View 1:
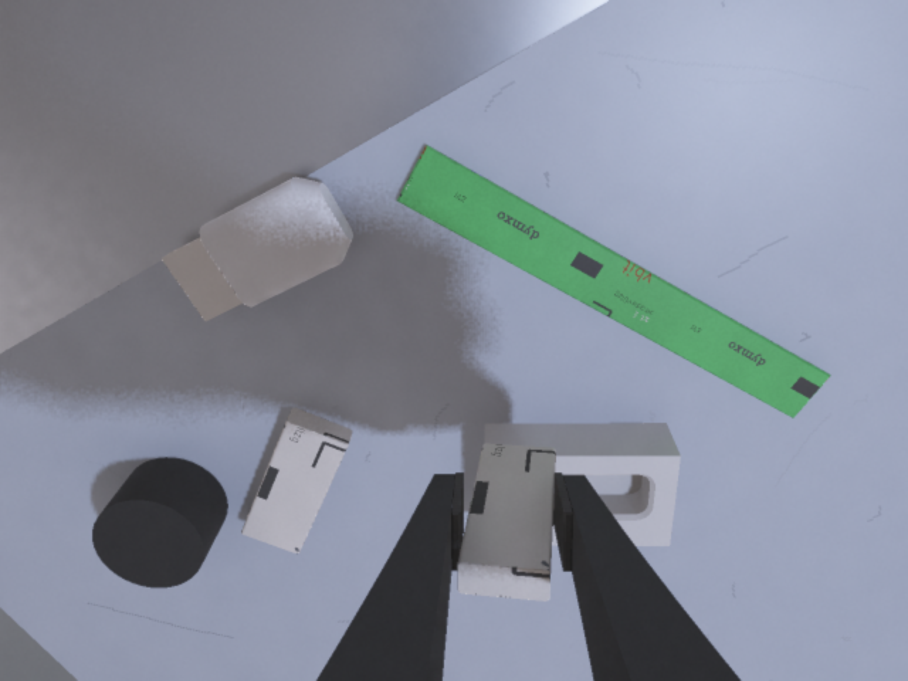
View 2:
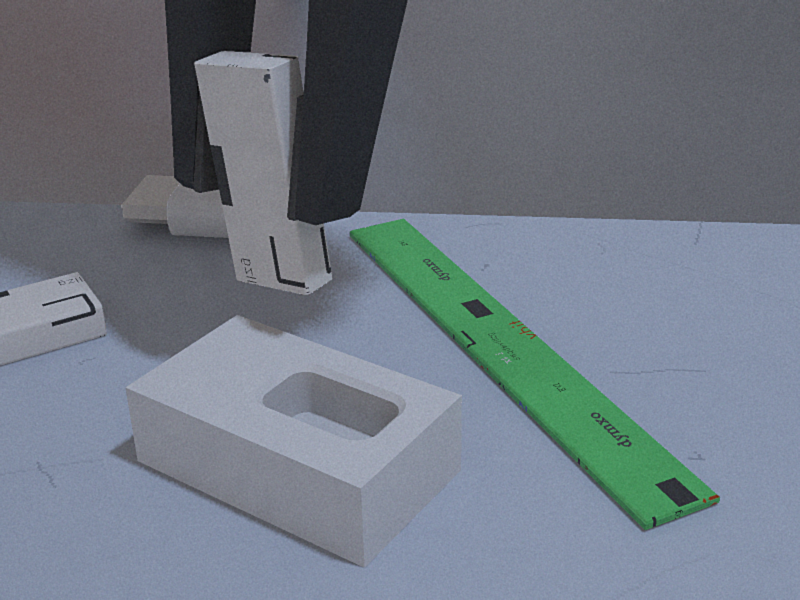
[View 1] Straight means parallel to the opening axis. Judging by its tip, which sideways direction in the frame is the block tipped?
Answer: Right
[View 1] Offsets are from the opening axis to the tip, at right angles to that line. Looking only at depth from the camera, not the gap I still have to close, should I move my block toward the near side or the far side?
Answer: Toward the far side.
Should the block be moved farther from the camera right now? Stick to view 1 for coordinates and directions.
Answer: Yes
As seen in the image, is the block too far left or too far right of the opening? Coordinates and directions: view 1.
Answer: Too far left
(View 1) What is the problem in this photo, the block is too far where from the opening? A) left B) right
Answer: A
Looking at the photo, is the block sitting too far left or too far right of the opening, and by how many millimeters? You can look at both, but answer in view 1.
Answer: Too far left, 23.7 mm
